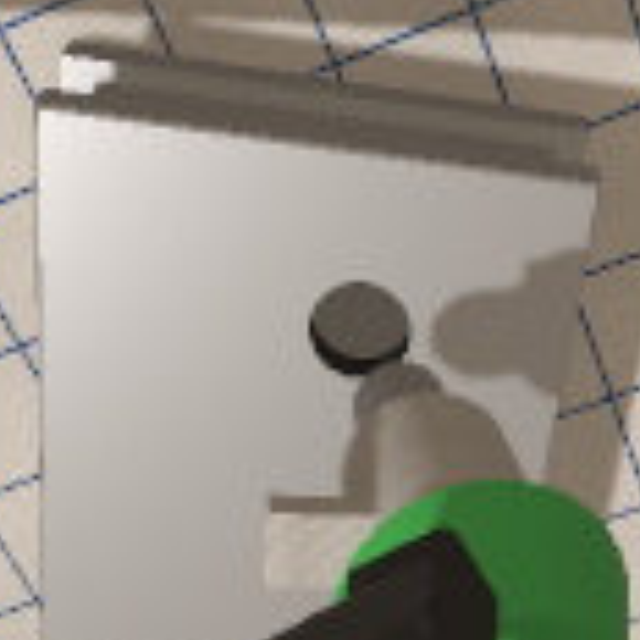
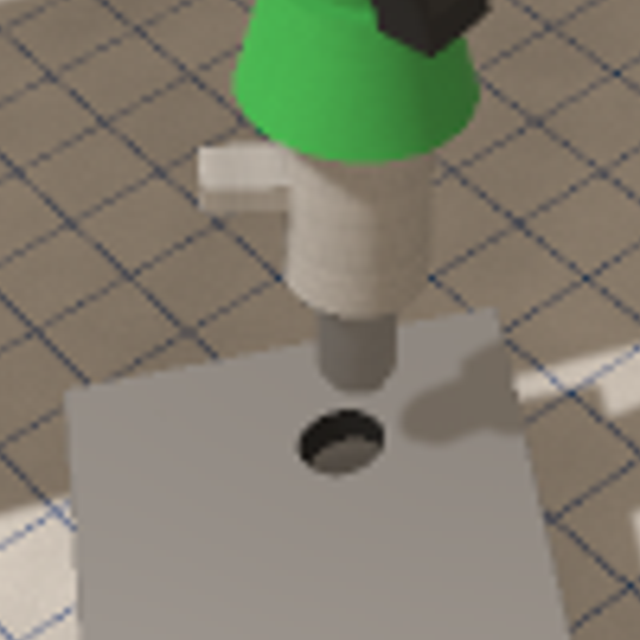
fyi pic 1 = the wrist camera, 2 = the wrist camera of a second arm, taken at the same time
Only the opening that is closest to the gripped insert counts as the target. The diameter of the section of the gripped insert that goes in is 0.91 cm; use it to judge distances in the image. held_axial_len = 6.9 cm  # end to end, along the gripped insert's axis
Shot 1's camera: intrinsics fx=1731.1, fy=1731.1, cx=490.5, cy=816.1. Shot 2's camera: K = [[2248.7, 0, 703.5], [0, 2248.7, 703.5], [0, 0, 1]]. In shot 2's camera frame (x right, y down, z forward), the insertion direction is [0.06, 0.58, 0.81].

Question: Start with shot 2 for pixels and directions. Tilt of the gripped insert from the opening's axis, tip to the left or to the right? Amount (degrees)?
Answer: Left, 11°
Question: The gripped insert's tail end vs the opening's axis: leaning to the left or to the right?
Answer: Right
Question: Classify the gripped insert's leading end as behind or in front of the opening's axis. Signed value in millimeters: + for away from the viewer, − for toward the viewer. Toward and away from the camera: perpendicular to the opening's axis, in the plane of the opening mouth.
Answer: -1
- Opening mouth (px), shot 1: [360, 331]
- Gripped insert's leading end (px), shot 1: [395, 394]
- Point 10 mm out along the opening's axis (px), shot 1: [357, 374]
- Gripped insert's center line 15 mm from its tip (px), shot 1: [424, 469]
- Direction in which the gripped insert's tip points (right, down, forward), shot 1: [-0.22, -0.63, 0.75]
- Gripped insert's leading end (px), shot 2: [356, 374]
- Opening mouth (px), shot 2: [341, 442]
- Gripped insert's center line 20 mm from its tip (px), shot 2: [357, 236]
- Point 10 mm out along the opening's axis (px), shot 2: [324, 383]
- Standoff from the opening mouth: 11 mm
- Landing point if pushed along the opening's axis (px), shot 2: [374, 441]
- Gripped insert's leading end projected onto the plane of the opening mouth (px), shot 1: [396, 345]
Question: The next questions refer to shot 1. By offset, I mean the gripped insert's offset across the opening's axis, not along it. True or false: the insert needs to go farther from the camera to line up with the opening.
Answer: False
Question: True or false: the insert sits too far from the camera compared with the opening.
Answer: True
